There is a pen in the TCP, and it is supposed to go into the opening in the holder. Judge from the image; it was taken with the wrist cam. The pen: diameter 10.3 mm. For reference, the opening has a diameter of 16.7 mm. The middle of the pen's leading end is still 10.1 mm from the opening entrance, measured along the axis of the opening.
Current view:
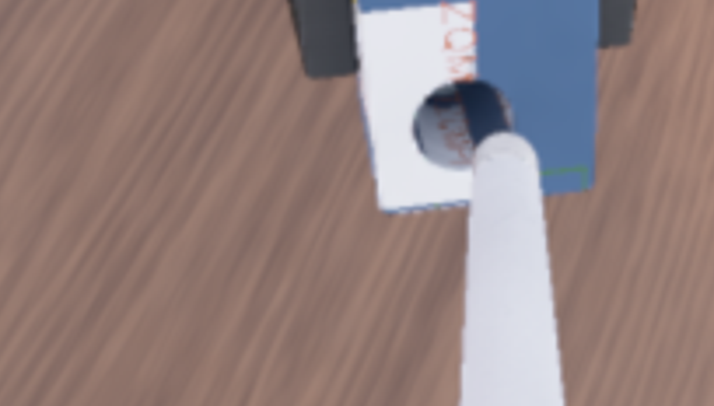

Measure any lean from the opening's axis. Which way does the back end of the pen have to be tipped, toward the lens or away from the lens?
Away from the lens

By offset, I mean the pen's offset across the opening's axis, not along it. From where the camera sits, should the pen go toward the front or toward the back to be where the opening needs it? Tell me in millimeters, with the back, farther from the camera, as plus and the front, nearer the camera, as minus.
-2.4 mm

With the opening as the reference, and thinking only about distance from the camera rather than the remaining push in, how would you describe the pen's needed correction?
Closer to the camera

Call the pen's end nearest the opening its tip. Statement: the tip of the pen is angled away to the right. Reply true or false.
true

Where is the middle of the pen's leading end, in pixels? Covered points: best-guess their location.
(504, 164)

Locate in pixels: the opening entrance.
(463, 127)

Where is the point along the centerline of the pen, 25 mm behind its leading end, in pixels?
(506, 210)

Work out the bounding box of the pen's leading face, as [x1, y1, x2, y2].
[478, 138, 530, 189]

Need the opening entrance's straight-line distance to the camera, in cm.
23.3 cm

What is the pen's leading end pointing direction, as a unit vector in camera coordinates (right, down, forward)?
[-0.03, -0.47, 0.88]

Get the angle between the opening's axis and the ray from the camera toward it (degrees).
31

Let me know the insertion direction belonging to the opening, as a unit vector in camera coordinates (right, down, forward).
[-0.19, -0.70, 0.69]

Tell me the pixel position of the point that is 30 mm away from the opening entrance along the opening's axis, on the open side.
(495, 232)

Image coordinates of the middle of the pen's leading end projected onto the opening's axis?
(473, 160)

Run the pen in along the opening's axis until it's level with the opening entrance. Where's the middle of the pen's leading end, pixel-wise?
(493, 131)
